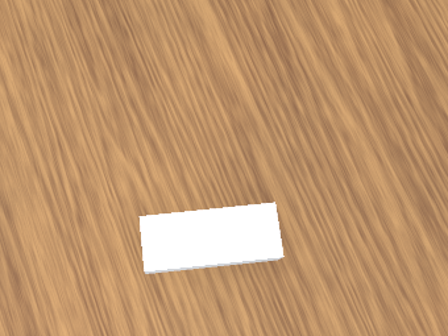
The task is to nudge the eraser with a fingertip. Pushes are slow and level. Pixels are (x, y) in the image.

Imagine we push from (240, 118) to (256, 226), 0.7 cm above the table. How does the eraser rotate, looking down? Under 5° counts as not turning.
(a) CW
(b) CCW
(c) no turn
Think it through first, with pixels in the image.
In the image, it goes mostly down.
The center of mass is at (209, 238).
The push's line passes right of the center of mass.
Pushing down, right of the center of mass, turns it clockwise.
Answer: a
